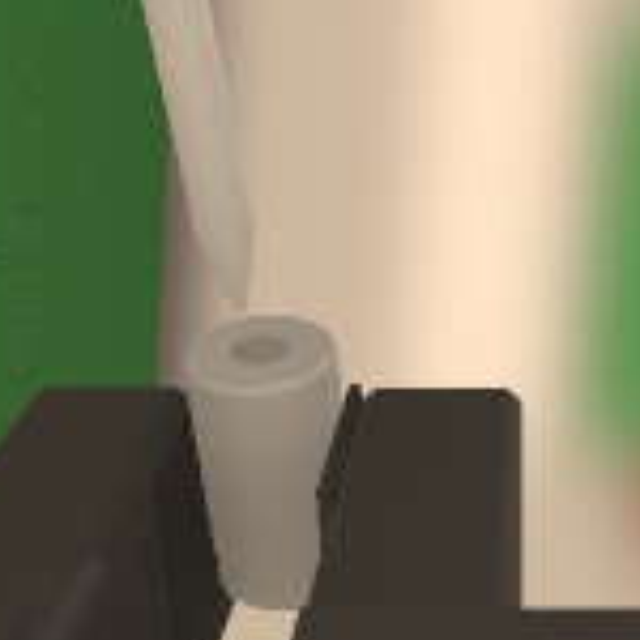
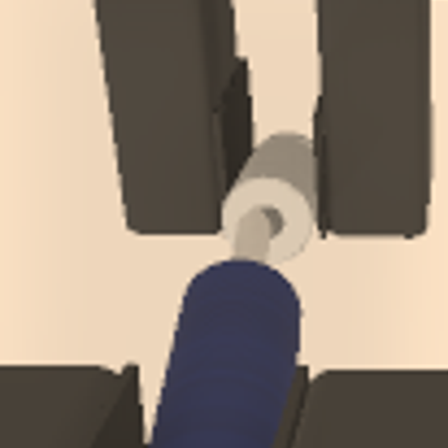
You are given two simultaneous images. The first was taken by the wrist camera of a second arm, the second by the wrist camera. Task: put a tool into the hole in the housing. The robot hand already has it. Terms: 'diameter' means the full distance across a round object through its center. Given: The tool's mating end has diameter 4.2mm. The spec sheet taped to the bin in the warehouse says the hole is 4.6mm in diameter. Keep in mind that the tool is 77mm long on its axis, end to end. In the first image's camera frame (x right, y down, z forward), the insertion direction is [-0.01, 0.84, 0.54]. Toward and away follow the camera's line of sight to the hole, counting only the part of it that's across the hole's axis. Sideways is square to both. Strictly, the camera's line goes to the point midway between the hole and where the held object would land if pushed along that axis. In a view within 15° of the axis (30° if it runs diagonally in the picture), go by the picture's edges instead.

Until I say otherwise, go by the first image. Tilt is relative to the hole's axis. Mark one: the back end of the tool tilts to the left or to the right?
left

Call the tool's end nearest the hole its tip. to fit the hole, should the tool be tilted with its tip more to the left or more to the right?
left

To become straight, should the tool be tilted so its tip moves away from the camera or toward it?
It should be tilted so its tip moves away from the camera.

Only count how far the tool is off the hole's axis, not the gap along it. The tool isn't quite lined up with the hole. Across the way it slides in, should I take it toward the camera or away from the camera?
away

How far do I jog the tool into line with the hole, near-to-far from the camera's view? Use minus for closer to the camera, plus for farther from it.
+3.9 mm
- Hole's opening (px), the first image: [260, 349]
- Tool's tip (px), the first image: [242, 311]
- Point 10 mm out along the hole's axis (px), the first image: [245, 236]
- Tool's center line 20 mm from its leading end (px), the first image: [184, 41]
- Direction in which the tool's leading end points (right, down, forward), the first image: [0.08, 0.88, 0.46]
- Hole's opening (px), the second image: [266, 222]
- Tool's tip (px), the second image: [257, 207]
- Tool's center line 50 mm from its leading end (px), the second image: [225, 424]
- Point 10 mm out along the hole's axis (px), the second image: [254, 248]
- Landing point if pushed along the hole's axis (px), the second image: [264, 193]
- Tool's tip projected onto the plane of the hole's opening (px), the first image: [251, 376]

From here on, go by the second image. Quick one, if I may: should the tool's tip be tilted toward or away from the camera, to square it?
Away

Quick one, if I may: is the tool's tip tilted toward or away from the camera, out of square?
Toward
